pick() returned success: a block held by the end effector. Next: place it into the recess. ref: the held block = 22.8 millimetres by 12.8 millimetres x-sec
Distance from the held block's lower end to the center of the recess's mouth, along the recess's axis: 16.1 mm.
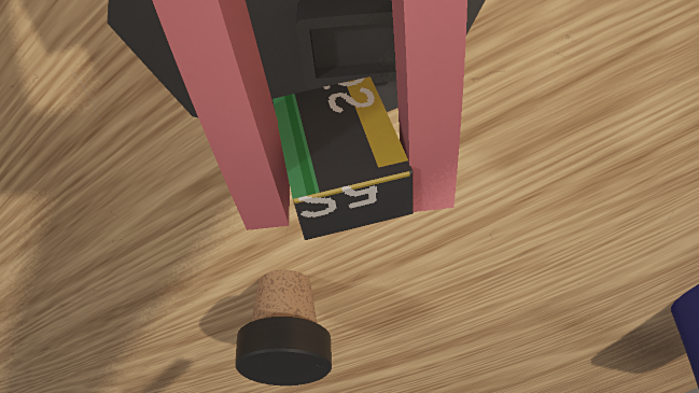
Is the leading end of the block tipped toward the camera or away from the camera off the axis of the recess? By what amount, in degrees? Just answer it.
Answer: 0.0 degrees
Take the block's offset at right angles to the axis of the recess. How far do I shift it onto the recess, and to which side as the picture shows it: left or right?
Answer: 10.2 mm to the right
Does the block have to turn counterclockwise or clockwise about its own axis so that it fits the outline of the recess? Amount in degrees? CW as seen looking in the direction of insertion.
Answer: Clockwise, 2.3 degrees
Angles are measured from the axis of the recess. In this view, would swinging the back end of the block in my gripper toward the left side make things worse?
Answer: No
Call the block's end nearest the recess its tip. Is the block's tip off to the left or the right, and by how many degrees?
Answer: The left, 9.6°
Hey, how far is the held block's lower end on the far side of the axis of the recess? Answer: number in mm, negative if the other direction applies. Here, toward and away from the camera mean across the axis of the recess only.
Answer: +4.9
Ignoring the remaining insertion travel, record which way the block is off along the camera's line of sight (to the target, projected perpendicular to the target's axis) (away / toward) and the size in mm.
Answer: Away, 4.9 mm
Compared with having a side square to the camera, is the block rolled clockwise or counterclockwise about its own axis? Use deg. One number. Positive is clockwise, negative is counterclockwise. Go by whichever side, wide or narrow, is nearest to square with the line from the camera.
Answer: +5.8
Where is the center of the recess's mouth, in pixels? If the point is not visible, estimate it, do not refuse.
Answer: (362, 50)
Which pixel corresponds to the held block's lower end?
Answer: (325, 107)
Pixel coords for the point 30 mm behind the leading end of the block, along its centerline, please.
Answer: (354, 200)
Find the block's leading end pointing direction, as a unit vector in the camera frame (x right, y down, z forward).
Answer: [-0.21, -0.74, 0.64]
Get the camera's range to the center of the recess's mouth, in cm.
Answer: 13.0 cm
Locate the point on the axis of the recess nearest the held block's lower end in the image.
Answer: (367, 87)
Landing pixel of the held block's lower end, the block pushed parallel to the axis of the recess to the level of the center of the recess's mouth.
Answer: (323, 69)
